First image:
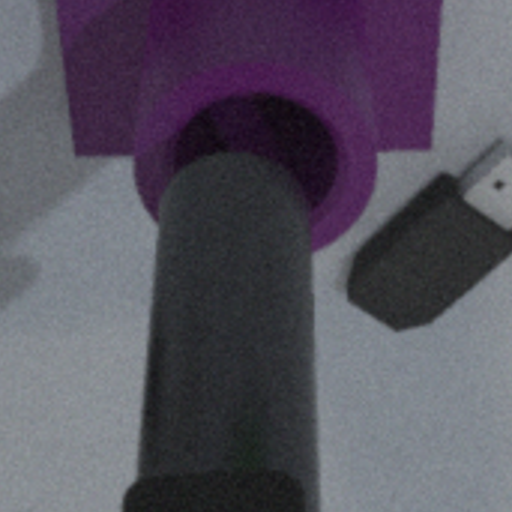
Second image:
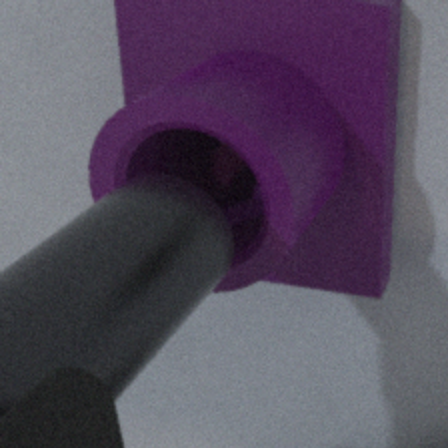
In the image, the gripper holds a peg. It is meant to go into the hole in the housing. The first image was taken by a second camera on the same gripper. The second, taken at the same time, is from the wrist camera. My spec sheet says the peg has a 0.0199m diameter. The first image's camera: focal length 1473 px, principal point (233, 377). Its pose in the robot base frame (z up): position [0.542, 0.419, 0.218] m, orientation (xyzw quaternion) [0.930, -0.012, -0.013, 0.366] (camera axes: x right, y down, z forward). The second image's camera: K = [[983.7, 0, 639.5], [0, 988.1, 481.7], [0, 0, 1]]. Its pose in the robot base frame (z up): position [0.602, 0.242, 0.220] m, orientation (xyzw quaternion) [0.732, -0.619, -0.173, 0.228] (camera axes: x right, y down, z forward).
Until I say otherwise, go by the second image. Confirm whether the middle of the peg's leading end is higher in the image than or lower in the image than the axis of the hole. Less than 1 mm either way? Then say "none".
lower
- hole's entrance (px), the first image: (255, 169)
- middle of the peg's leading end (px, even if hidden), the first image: (234, 206)
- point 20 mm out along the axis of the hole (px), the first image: (254, 261)
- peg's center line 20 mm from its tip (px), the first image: (232, 304)
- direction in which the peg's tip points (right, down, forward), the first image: [0.02, -0.68, 0.73]
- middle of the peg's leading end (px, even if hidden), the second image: (175, 231)
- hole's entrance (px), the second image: (192, 199)
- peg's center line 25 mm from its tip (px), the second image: (110, 290)
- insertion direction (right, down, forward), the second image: [-0.03, -0.55, 0.84]
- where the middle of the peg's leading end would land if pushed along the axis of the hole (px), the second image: (193, 214)
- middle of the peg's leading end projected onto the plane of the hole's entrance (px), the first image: (235, 169)
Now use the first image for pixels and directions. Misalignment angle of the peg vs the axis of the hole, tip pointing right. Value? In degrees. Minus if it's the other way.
0
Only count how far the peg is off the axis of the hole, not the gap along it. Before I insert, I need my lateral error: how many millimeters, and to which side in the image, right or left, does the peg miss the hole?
3 mm, left
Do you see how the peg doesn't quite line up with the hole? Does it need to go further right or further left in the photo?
It needs to go further right.
